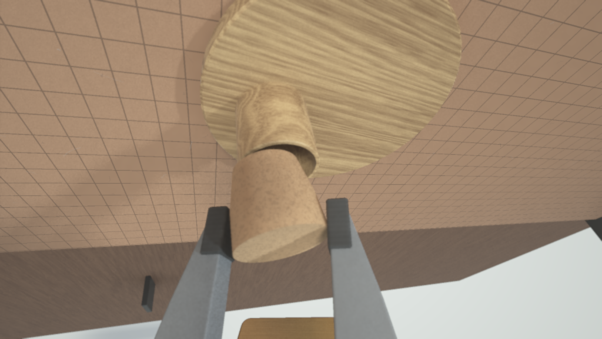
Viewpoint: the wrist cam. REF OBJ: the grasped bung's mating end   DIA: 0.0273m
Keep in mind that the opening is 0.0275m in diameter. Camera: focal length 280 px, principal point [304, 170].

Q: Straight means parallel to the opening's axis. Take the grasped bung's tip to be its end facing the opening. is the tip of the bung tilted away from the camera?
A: no

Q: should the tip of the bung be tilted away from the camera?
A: yes

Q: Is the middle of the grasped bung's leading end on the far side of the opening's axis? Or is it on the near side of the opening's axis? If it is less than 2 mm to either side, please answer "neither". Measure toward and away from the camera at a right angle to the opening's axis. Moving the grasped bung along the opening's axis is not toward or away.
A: Near side

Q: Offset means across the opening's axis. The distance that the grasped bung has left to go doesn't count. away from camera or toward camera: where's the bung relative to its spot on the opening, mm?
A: toward camera, 6 mm

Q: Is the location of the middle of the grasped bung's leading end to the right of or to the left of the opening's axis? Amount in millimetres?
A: 5 mm left

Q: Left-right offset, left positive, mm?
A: 5 mm

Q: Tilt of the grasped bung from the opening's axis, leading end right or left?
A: Left

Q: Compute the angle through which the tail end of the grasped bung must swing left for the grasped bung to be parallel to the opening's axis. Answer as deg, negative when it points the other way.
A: 5.5
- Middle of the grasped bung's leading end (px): [265, 169]
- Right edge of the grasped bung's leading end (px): [297, 163]
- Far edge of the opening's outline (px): [281, 187]
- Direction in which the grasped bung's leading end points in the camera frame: [-0.26, -0.82, 0.50]
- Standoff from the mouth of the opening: 4 mm
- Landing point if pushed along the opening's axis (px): [264, 159]
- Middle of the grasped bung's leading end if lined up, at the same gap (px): [281, 178]
